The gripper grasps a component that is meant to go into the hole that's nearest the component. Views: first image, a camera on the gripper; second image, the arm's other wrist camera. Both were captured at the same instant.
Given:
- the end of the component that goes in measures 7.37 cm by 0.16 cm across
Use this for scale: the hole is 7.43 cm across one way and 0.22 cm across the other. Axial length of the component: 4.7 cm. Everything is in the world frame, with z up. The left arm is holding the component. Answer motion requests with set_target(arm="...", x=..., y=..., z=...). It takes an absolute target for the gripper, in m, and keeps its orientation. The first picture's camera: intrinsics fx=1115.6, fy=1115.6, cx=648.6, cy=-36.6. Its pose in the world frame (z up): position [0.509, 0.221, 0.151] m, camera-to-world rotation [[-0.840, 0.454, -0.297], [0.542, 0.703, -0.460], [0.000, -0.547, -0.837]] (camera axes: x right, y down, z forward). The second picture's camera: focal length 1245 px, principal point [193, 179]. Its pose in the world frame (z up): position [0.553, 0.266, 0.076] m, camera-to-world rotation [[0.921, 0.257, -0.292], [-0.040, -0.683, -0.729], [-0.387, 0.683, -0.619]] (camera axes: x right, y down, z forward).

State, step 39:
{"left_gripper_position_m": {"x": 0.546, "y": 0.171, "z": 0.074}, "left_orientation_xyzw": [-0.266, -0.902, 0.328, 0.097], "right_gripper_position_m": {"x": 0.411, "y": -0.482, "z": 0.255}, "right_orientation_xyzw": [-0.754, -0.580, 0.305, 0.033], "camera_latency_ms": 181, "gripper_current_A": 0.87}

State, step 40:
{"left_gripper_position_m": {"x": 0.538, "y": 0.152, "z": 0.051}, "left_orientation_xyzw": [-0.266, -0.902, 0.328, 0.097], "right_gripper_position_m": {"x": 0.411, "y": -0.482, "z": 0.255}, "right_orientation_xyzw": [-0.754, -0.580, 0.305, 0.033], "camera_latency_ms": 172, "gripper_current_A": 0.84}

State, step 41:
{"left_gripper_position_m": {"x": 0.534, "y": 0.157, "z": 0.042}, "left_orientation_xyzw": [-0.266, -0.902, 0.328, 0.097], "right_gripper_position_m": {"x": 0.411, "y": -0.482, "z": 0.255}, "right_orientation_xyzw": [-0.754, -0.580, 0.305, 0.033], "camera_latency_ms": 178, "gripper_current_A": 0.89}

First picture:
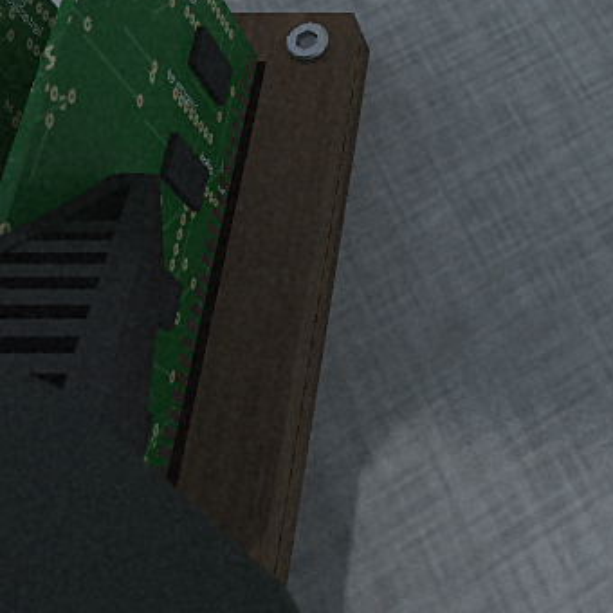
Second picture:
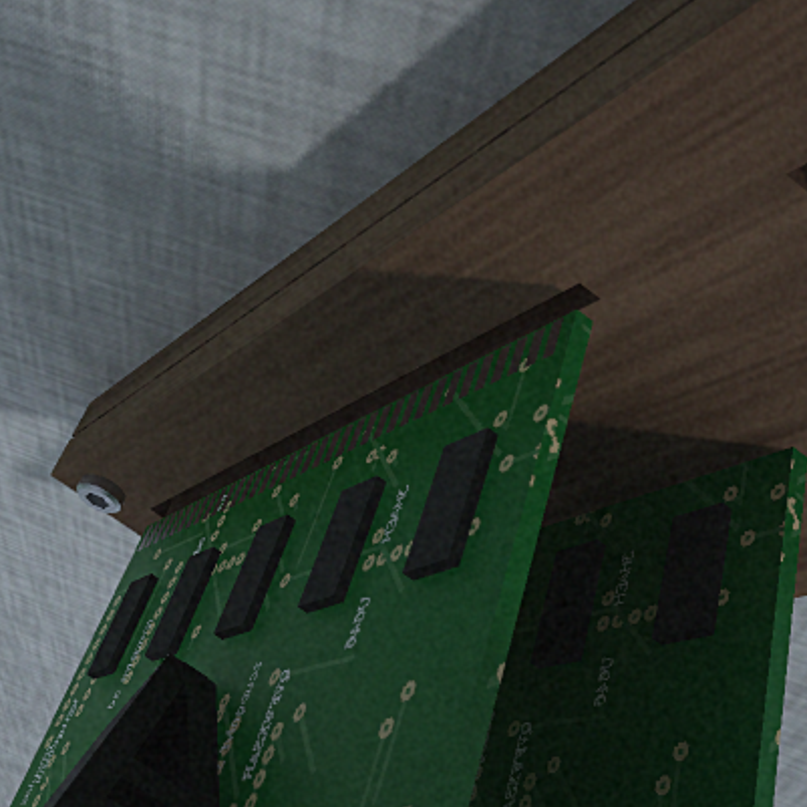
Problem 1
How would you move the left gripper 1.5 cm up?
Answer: set_target(arm="left", x=0.534, y=0.157, z=0.057)
